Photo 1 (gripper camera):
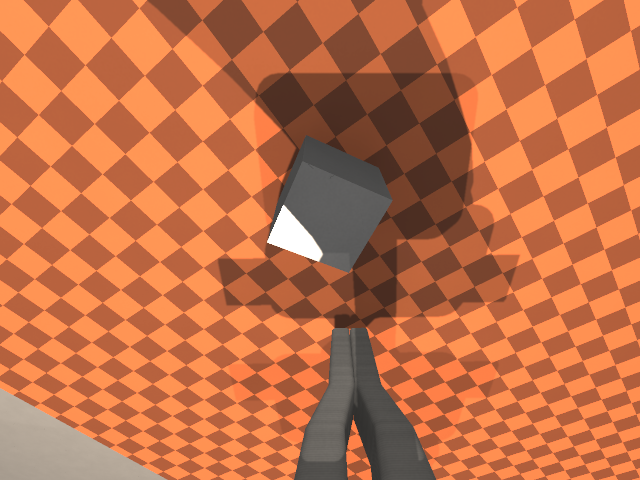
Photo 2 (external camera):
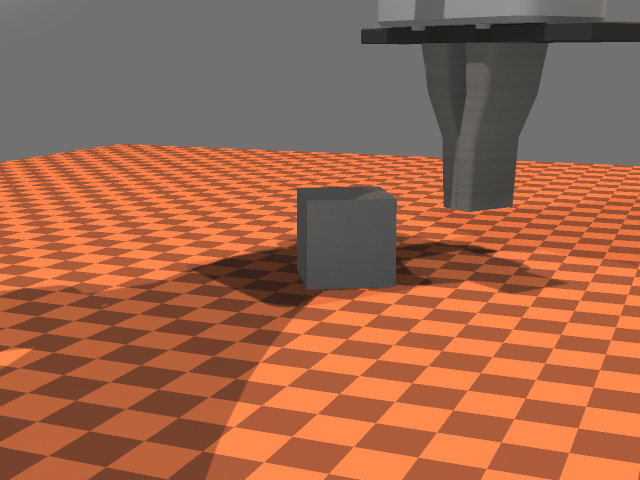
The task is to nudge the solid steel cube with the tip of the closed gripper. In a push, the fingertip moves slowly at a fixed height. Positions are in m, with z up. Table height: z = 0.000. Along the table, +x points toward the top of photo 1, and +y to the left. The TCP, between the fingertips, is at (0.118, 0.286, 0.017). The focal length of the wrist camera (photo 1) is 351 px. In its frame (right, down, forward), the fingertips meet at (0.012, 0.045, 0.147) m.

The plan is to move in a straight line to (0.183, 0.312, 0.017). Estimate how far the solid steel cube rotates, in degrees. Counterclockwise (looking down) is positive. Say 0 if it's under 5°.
-32

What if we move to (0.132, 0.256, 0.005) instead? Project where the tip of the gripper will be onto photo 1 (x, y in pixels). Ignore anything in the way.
(418, 304)

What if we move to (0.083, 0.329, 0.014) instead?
(255, 395)

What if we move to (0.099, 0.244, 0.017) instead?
(440, 377)

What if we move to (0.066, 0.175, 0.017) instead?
(568, 422)
